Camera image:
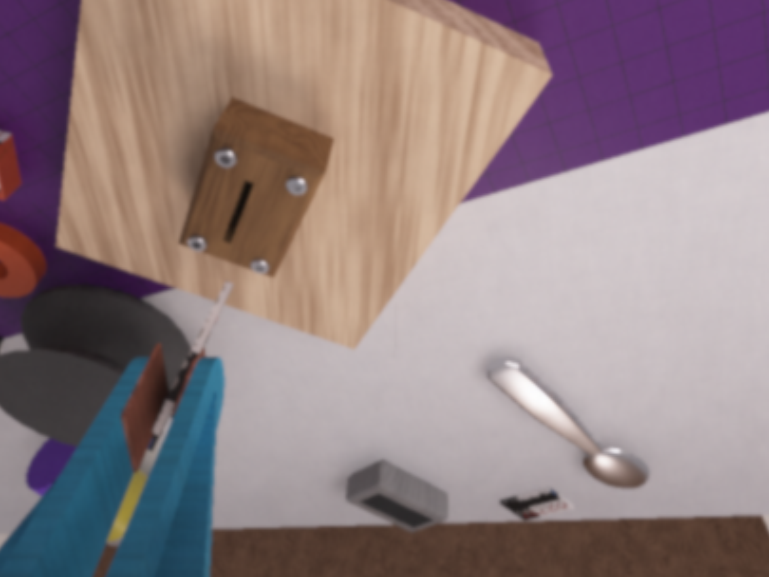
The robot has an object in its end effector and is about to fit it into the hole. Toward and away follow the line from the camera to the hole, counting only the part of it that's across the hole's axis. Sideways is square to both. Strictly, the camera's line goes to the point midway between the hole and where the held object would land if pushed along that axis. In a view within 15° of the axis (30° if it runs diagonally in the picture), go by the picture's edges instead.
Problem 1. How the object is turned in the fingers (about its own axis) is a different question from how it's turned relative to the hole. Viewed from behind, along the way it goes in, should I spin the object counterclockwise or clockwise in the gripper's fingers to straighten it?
counterclockwise

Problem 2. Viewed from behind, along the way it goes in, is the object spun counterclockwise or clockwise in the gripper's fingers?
clockwise

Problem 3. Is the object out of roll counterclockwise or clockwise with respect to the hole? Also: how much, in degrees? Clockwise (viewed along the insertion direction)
clockwise, 2°

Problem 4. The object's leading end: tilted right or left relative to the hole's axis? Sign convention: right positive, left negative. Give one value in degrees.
4

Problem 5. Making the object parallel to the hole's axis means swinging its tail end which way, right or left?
right

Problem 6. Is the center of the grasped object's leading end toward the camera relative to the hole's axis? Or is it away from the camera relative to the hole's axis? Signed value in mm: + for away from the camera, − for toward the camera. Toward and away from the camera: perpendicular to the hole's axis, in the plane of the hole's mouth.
14.7

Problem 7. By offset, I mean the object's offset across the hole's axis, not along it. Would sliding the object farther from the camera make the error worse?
Yes

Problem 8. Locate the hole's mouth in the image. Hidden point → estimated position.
(237, 213)

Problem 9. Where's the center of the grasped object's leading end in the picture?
(217, 309)

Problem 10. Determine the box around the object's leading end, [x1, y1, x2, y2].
[202, 280, 234, 335]

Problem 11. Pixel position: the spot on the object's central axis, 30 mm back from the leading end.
(162, 418)

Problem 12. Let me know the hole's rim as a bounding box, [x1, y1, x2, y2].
[222, 179, 254, 243]

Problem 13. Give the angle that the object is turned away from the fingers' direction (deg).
15°

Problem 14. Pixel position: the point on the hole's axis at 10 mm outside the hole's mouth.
(226, 239)

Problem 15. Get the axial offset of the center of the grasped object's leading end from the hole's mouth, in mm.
20.1 mm

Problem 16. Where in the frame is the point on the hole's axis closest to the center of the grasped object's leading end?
(213, 268)

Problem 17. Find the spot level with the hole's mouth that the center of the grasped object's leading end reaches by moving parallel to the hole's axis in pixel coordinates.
(239, 253)
